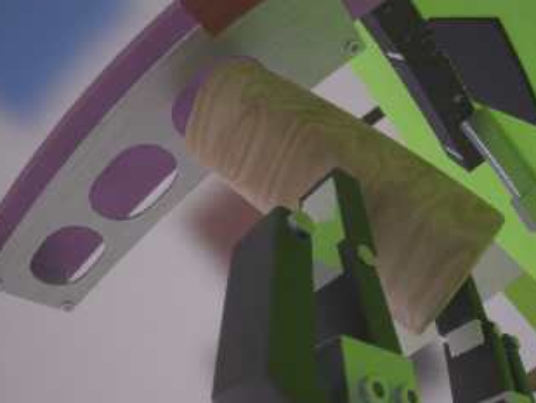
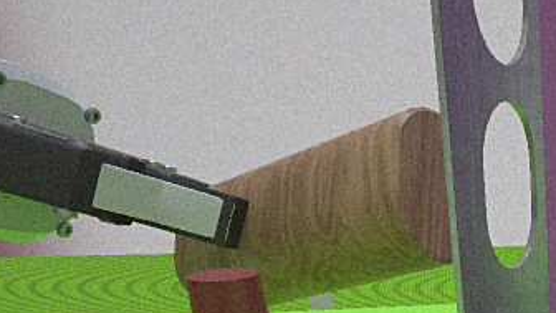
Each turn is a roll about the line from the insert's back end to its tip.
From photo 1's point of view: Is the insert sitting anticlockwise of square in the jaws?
Yes

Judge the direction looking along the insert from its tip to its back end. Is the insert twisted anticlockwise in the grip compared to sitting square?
No

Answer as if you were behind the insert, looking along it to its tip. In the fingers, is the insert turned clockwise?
No

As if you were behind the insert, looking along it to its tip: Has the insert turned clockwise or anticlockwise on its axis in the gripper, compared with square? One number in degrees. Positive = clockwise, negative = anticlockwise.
-16

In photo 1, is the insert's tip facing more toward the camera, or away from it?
Away
